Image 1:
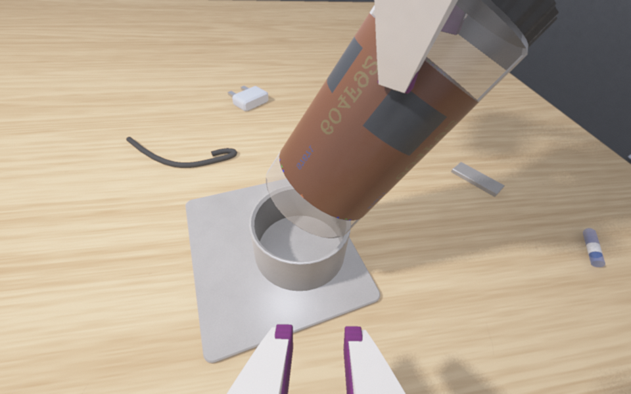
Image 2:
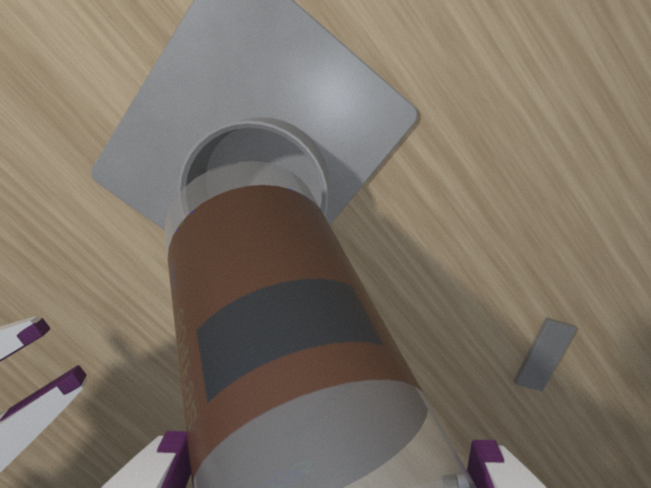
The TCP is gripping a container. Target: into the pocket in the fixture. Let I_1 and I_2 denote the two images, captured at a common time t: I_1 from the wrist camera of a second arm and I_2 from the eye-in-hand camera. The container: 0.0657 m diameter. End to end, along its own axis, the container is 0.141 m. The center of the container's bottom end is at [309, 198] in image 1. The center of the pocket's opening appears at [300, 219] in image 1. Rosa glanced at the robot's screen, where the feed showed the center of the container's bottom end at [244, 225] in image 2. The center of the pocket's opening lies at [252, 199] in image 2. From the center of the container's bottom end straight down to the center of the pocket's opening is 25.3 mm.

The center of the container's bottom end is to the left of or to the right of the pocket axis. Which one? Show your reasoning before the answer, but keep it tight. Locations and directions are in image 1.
Leading end at [309, 198], pocket at [300, 219]
Gap along the axis ≈ 25.3 mm
Pushed straight in, it lands at [308, 222]
Its miss has a component of 7.8 px right
Scale that way ≈ 1.38 px/mm
Offset = 7.8 / 1.38 = 5.7 mm
=> right

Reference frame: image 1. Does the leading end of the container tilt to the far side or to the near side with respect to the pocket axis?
near side

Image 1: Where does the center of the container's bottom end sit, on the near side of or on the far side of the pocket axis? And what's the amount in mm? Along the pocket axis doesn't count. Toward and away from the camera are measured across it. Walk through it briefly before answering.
Image 1: leading end at [309, 198], pocket at [300, 219]
Image 2: leading end at [244, 225], pocket at [252, 199]
Let g be the gap along the axis, d the offset away from image 1's camera, and s the offset to the right in image 1
s ≈ 5.6 mm
In image 1 it looks 13.5 mm out along the axis: 0.63 g + 0.78 d - 0.02 s = 13.5
In image 2 it looks 11.5 mm out along the axis: 0.28 g - 0.91 d + 0.31 s = 11.5
Solving: g = 25.3 mm, d = -3.0 mm
=> near side, 3.0 mm

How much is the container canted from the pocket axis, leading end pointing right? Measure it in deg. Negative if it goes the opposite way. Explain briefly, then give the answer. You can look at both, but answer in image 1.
Leading end at [309, 198]
50 mm back along its center line: [355, 141]
If it were straight, that would be at [312, 135]
The difference has a component of 44.7 px right
At about 1.81 px/mm, that's 44.7 / 1.81 = 24.7 mm
Its rear end leans asin(24.7 / 50) = 30° that way, so its leading end points left
=> -30

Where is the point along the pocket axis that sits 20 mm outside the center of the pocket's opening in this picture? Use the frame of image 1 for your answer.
[301, 200]

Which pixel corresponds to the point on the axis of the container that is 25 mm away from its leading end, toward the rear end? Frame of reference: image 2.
[256, 263]

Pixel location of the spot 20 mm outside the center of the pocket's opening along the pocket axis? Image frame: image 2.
[244, 209]

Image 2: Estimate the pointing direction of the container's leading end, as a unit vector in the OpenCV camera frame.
[-0.33, -0.63, 0.70]

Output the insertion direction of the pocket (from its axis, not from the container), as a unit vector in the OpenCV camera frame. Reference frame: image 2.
[0.03, -0.33, 0.95]

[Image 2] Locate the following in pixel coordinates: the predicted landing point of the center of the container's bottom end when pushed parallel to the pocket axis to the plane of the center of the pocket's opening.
[254, 211]
